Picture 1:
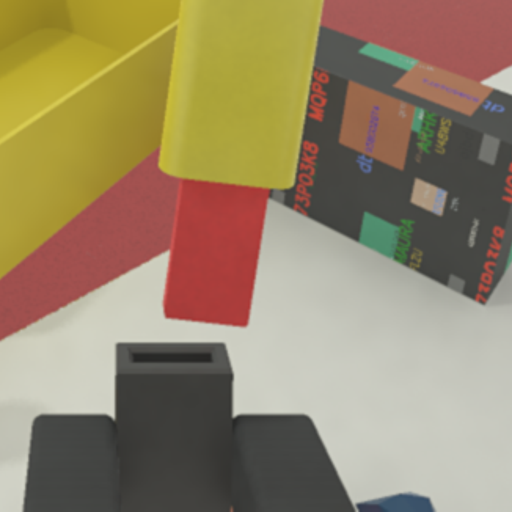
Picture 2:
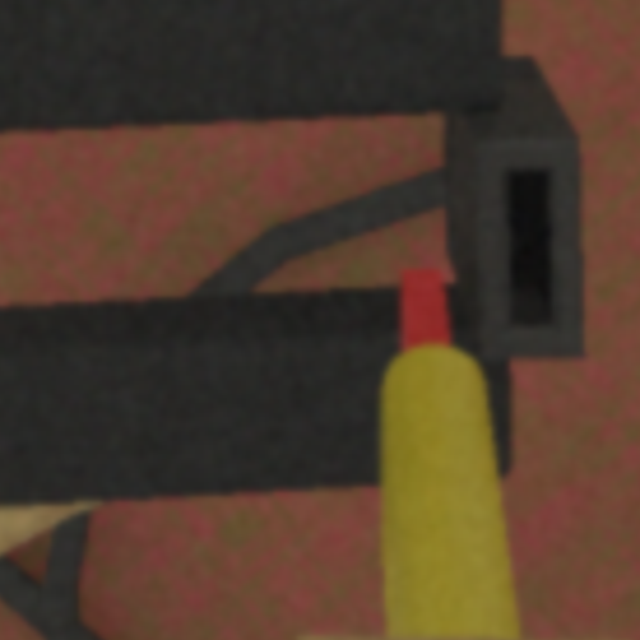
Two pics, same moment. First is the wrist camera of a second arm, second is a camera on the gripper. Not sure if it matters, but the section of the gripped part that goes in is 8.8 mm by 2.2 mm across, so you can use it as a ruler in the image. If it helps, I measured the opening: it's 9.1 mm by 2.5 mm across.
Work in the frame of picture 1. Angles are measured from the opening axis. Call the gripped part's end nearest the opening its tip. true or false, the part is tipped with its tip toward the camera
false
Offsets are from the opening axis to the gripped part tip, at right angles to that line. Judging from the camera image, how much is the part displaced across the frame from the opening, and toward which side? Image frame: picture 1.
3.4 mm toward the right
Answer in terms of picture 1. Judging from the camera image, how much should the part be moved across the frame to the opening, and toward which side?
3.4 mm toward the left
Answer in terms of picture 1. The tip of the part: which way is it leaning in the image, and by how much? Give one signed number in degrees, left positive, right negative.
6.9°
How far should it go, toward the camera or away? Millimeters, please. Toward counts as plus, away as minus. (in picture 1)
-6.8 mm
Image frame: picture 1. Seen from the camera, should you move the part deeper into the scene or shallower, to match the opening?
Deeper
